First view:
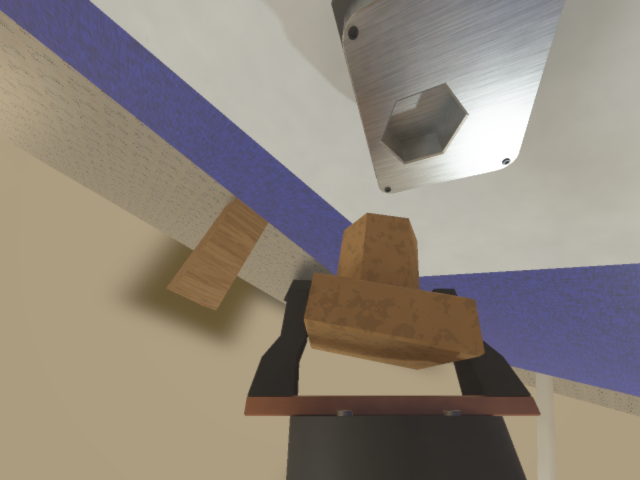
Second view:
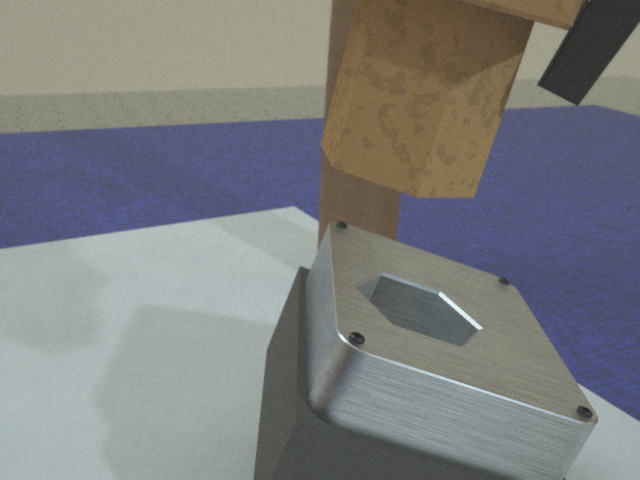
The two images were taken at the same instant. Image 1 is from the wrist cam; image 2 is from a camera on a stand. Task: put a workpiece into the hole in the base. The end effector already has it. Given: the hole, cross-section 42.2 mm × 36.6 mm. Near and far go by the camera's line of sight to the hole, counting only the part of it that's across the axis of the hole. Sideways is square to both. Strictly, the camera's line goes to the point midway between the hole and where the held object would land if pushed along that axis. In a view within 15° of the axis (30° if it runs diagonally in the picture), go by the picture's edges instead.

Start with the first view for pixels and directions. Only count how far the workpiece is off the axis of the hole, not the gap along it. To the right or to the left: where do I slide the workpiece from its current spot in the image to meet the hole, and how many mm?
To the right, 30.2 mm

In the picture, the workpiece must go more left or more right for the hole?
More right

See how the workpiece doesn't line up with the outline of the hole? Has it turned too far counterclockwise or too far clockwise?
clockwise

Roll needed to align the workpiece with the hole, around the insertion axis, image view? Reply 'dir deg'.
ccw 23

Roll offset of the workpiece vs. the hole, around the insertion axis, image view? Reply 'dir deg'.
cw 23

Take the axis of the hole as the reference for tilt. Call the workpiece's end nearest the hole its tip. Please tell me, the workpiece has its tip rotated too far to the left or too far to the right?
Too far to the right.

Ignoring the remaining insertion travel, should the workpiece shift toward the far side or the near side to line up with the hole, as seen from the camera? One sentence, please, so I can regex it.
It should shift toward the near side.
